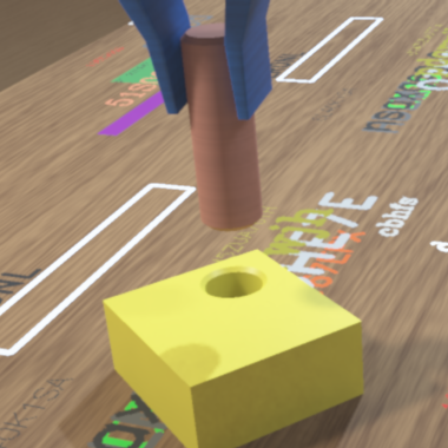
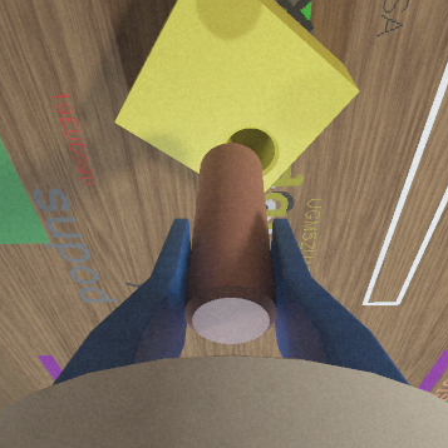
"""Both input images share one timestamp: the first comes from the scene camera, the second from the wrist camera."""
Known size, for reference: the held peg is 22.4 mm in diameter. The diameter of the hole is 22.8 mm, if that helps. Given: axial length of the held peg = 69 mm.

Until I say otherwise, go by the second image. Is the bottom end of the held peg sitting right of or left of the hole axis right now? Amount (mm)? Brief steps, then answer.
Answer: Tip at [230, 168], hole at [249, 154]
Gap along the axis ≈ 32.8 mm
Pushed straight in, it lands at [230, 127]
Its miss has a component of 17.9 px left
Scale that way ≈ 2.3 px/mm
Offset = 17.9 / 2.3 = 7.8 mm
Answer: 7.8 mm left

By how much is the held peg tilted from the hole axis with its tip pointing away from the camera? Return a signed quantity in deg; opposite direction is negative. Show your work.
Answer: Tip at [230, 168]
50 mm back along its center line: [230, 266]
If it were straight, that would be at [230, 266]
The difference has a component of 0.0 px towards the camera
At about 2.58 px/mm, that's 0.0 / 2.58 = 0.0 mm
Its back end leans asin(0.0 / 50) = 0° that way
Answer: 0

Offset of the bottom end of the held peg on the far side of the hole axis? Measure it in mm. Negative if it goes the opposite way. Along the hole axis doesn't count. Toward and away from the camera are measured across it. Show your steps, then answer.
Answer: The second image: tip at [230, 168], hole at [249, 154]
The first image: tip at [232, 220], hole at [233, 281]
Let g be the gap along the axis, d the offset away from the second image's camera, and s the offset to the right in the second image
s ≈ -7.8 mm
In the second image it looks 4.5 mm out along the axis: 0.49 g + 0.87 d + 0.04 s = 4.5
In the first image it looks 22.0 mm out along the axis: 0.88 g + 0.43 d + 0.19 s = 22.0
Solving: g = 33.1 mm, d = -13.1 mm
Answer: -13.1

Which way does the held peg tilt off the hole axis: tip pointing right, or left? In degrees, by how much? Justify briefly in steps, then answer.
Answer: Tip at [230, 168]
50 mm back along its center line: [230, 266]
If it were straight, that would be at [230, 266]
The difference has a component of 0.0 px left
At about 3.67 px/mm, that's 0.0 / 3.67 = 0.0 mm
Its back end leans asin(0.0 / 50) = 0° that way
Answer: 0°

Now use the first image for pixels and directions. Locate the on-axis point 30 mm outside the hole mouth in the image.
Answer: [226, 211]

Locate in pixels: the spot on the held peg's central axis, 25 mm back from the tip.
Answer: [225, 155]

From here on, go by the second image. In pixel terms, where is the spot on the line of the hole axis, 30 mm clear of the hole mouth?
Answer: [252, 193]

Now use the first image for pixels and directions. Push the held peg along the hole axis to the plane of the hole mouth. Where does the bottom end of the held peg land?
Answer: [240, 299]
